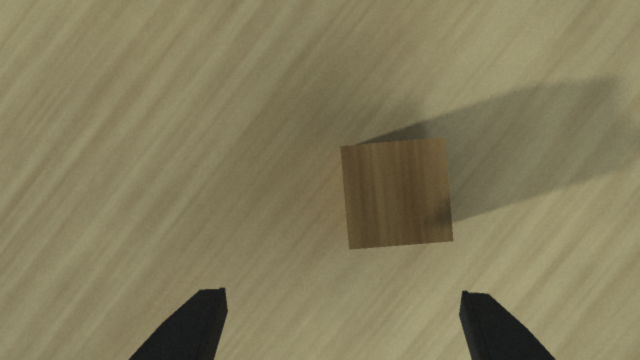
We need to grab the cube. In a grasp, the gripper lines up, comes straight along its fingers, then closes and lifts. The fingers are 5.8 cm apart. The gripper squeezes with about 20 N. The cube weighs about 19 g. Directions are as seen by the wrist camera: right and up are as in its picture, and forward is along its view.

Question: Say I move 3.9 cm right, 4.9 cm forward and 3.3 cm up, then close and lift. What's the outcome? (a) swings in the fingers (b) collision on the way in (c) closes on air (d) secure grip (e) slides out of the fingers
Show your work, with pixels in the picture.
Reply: Open fingertips: (365, 171) and (536, 171)
Their height above the table: 0.9 cm
Way in: a finger hits the cube at (367, 220).
Answer: b

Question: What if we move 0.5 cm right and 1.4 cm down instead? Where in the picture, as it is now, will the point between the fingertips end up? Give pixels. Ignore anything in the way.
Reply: (363, 356)
